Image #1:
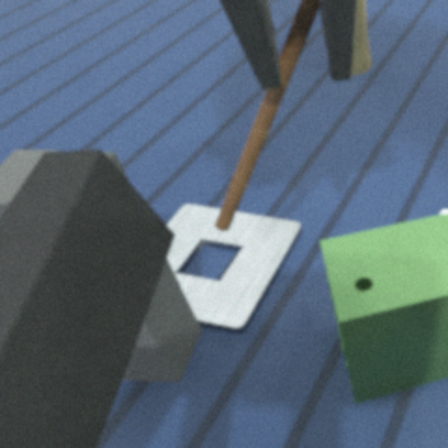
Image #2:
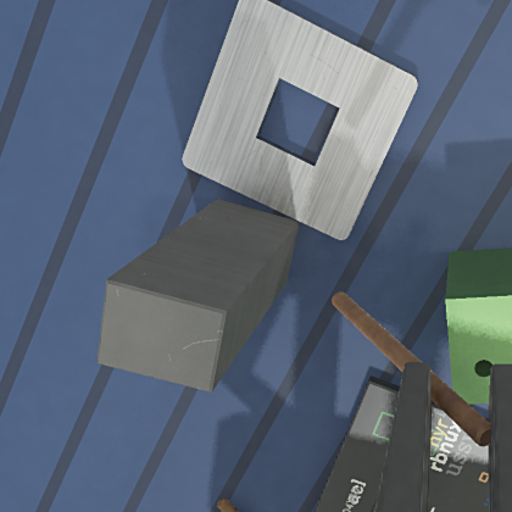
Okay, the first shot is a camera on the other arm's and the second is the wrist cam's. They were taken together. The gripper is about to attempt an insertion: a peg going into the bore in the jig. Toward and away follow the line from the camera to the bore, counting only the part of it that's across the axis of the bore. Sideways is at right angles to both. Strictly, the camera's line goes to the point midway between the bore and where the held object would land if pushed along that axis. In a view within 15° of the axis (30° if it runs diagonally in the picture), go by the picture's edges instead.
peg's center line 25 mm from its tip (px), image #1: (249, 158)

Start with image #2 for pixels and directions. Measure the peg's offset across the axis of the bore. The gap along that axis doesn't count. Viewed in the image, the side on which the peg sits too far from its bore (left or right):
Left

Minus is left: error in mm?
-39 mm
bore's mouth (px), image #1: (363, 284)
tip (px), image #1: (221, 227)
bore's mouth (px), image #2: (483, 368)
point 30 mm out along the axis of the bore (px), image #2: (486, 426)

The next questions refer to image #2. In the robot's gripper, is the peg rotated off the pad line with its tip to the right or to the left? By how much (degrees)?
29 deg left
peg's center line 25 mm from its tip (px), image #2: (380, 337)
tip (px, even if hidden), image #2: (339, 299)

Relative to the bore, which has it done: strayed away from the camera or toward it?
toward

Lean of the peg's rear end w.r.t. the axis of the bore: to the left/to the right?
right

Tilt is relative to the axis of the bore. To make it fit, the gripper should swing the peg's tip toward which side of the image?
Right
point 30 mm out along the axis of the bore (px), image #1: (352, 199)
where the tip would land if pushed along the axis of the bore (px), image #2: (344, 287)
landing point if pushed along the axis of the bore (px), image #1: (229, 248)

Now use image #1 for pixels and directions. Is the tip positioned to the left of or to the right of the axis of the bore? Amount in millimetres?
32 mm left

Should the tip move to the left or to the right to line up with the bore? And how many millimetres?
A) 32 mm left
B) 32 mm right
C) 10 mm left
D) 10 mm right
B
